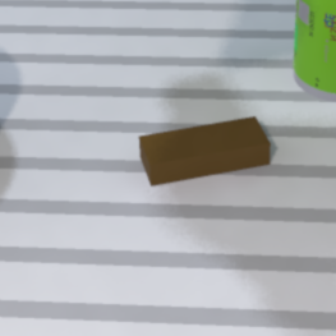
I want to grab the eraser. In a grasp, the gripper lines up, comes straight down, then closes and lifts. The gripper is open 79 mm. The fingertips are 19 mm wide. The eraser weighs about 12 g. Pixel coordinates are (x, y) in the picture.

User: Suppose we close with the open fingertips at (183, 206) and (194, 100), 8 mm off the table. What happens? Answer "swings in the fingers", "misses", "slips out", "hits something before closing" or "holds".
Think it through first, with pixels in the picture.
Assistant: Way in: clear.
The fingers overlap it by 4 mm from their tips.
Width at the pads: 29 mm
Once gripped, the pads press on it head-on.
Weight: about 12 g
Center of mass: (204, 150), 7 mm horizontally from the middle of where it's gripped
The pads can hold that.
Answer: holds
